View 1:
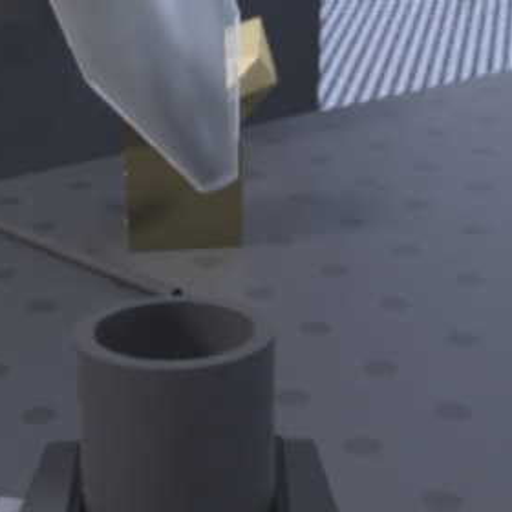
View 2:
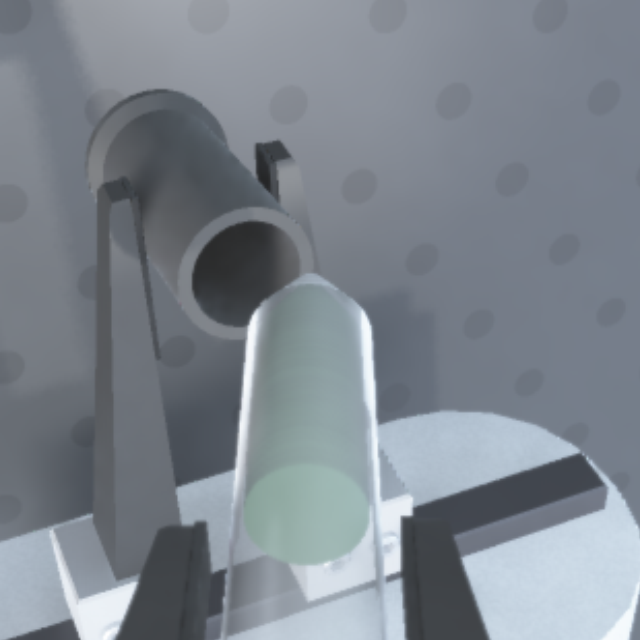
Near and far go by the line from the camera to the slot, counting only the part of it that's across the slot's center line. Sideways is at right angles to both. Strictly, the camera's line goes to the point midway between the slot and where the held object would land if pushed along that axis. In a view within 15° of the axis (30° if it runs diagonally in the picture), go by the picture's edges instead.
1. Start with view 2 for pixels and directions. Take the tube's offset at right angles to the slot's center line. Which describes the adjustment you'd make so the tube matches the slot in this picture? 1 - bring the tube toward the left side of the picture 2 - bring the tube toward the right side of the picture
1

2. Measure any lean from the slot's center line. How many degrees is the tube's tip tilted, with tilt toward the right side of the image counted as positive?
19°

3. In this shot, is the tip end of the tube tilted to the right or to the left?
It's tilted to the right.

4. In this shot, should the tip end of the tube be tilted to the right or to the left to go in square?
It should be tilted to the left.
